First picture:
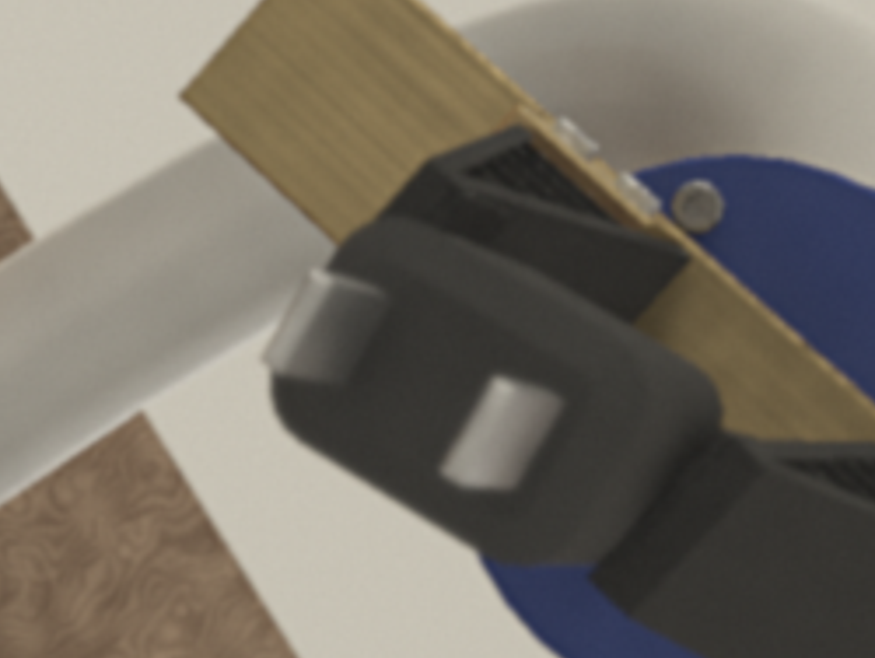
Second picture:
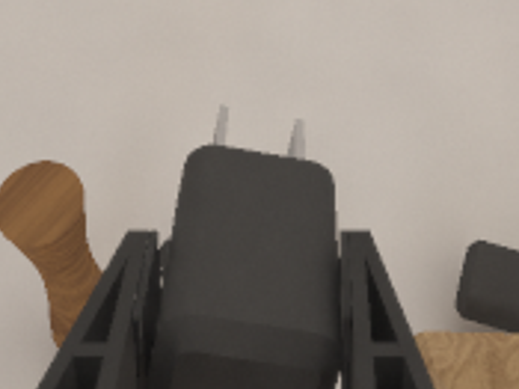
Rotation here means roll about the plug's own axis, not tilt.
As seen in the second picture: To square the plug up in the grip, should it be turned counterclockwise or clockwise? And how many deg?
counterclockwise, 12°
